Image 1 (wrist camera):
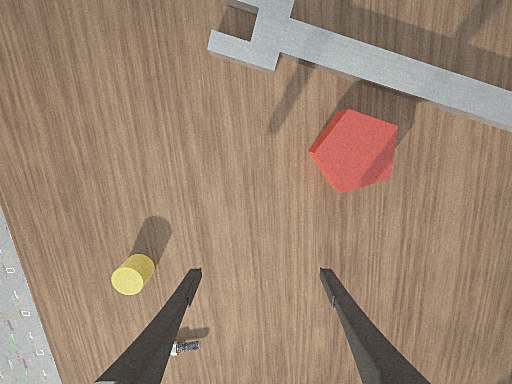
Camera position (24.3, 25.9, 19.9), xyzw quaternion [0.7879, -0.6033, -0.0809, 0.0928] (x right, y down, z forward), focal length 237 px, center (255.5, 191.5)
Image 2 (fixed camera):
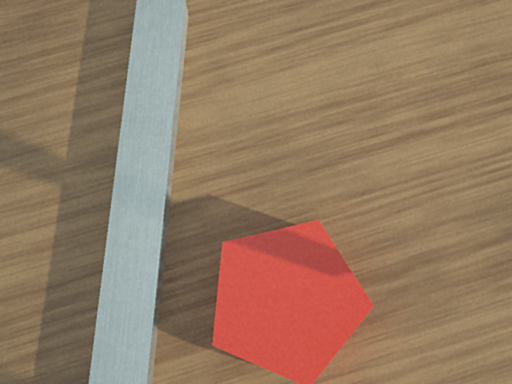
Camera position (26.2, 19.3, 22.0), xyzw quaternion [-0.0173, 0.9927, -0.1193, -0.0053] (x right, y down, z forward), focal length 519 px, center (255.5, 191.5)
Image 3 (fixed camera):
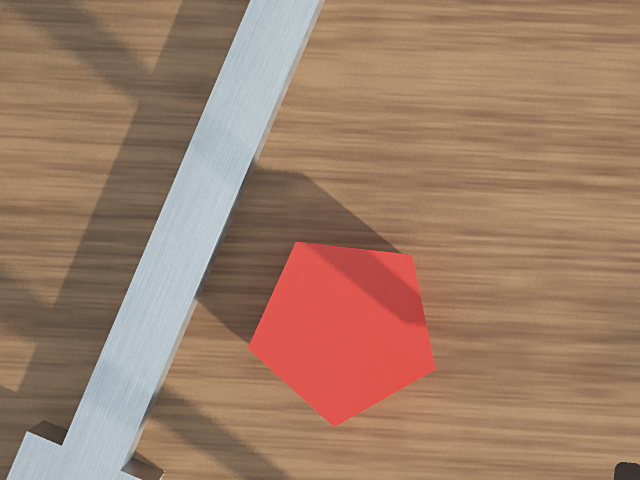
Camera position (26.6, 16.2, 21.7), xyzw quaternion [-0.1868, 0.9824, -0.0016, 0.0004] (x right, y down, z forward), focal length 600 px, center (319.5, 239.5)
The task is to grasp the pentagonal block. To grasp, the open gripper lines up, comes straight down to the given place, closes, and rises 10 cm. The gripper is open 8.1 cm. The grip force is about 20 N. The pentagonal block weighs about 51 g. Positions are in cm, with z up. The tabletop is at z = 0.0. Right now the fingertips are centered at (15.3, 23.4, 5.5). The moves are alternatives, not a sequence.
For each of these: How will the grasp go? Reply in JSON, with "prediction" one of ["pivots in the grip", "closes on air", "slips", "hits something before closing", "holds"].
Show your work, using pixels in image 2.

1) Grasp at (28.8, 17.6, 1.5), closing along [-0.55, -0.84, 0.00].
Open fingertips: (116, 360) and (242, 189)
Their height above the table: 1.5 cm
Way in: clear.
Between the pads: nothing. They close 0.3 cm to the side of it.
Answer: {"prediction": "closes on air"}

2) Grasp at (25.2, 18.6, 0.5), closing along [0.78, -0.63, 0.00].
Open fingertips: (198, 236) and (351, 369)
Their height above the table: 0.5 cm
Way in: clear.
The fingers overlap it by 1.8 cm from their tips.
Width at the pads: 5.7 cm
Once gripped, the pads press on it about 20° from head-on.
Weight: about 51 g
Center of mass: (285, 299), 0.5 cm horizontally from the middle of where it's gripped
The pads can hold that.
Answer: {"prediction": "holds"}

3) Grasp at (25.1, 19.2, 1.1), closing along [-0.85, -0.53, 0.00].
Open fingertips: (184, 371) and (362, 263)
Their height above the table: 1.1 cm
Way in: clear.
The fingers overlap it by 1.2 cm from their tips.
Width at the pads: 5.7 cm
Once gripped, the pads press on it about 20° from head-on.
Weight: about 51 g
Center of mass: (285, 299), 0.4 cm horizontally from the middle of where it's gripped
The pads can hold that.
Answer: {"prediction": "holds"}

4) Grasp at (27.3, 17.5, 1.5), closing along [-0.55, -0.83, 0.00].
Open fingertips: (158, 358) and (281, 188)
Their height above the table: 1.5 cm
Way in: clear.
The fingers overlap it by 0.8 cm from their tips.
They meet a corner or a slope.
That's too steep for friction to hold.
Answer: {"prediction": "slips"}

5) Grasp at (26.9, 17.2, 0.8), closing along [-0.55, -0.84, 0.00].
Open fingertips: (171, 349) and (288, 185)
Their height above the table: 0.8 cm
Way in: clear.
The fingers overlap it by 1.5 cm from their tips.
They meet a corner or a slope.
That's too steep for friction to hold.
Answer: {"prediction": "slips"}
